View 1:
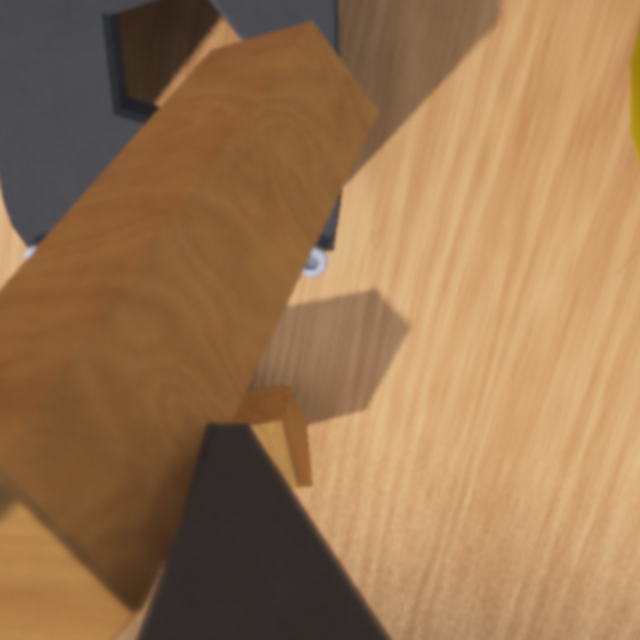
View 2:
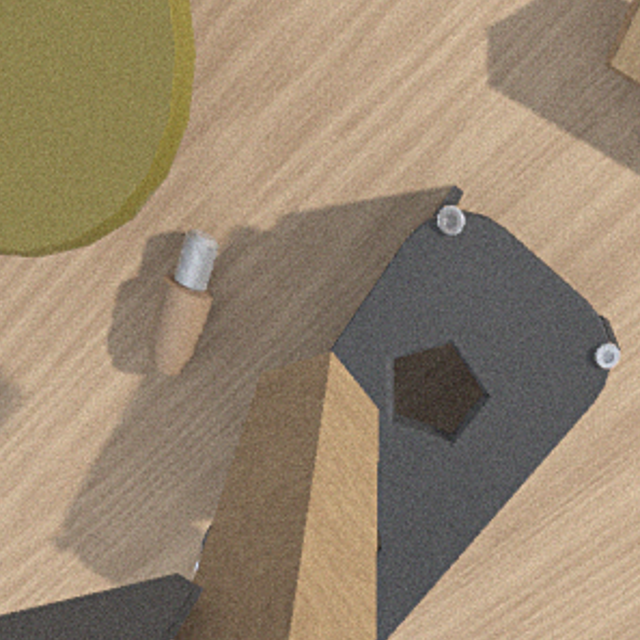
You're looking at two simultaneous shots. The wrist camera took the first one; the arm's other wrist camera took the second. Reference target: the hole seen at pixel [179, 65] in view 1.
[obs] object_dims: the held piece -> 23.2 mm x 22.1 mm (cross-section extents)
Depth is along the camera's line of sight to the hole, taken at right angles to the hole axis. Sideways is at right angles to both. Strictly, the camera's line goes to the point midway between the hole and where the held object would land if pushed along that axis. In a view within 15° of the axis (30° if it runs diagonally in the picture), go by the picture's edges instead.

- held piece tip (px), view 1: (289, 105)
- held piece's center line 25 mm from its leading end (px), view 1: (240, 179)
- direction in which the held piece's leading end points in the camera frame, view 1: [0.13, -0.53, 0.84]
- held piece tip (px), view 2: (316, 407)
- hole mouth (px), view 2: (433, 394)
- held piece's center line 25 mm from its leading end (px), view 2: (307, 462)
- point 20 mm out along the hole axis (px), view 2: (425, 422)
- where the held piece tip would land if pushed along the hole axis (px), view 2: (347, 358)
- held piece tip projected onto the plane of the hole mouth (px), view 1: (309, 29)
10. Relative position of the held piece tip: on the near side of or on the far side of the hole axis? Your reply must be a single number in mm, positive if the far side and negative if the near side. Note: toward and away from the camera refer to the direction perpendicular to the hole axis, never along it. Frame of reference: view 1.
-14.1
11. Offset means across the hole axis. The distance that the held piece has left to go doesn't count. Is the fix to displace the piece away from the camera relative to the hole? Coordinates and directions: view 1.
Yes
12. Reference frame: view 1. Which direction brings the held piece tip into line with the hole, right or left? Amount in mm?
left, 16.5 mm
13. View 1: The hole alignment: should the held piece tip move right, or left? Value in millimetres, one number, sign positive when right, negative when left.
-16.5
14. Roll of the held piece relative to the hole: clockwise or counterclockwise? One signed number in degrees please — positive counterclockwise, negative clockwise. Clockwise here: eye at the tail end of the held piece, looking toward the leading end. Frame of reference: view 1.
0
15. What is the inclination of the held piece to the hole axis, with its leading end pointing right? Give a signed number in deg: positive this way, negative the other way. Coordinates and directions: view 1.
7
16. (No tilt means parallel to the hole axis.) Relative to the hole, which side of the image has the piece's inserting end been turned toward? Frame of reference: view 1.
Right
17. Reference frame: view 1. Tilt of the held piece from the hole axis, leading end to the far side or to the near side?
near side
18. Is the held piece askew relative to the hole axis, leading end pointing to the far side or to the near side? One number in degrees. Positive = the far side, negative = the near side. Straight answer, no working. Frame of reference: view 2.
0
